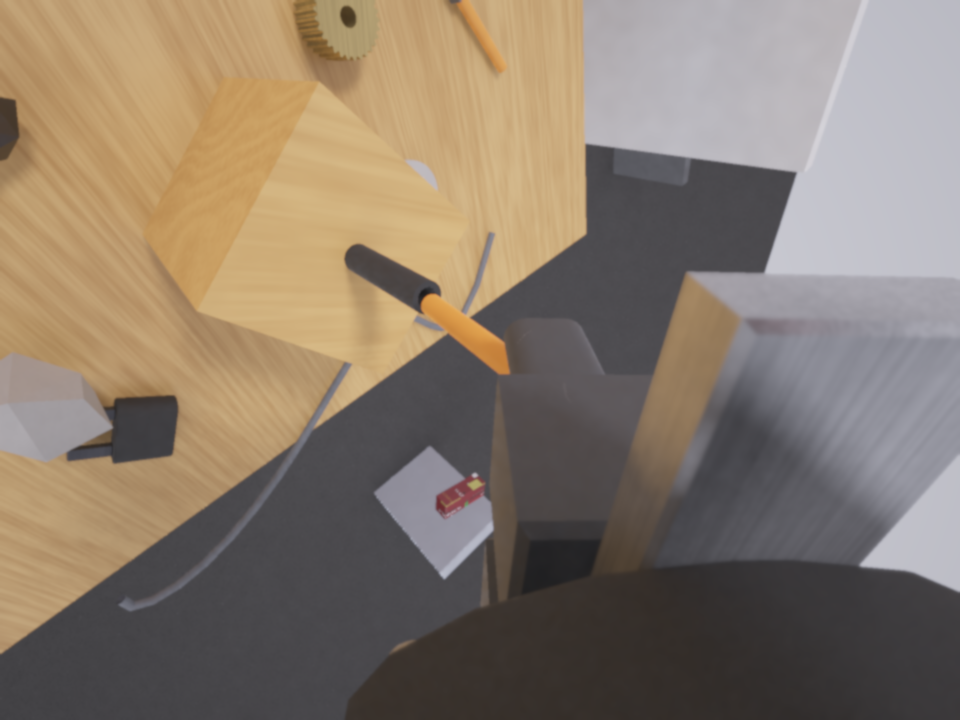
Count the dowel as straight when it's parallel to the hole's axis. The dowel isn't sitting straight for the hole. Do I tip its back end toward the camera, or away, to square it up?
Away
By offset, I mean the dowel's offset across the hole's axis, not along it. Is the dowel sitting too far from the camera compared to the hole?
No
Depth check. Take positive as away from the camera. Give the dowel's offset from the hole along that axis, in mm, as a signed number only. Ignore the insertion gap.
-4.5
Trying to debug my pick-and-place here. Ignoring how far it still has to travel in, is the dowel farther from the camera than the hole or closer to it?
Closer
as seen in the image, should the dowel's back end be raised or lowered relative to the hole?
it should be raised.
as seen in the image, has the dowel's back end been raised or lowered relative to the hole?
it's been lowered.
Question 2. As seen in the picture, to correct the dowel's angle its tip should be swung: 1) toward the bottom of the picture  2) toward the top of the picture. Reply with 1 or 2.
1
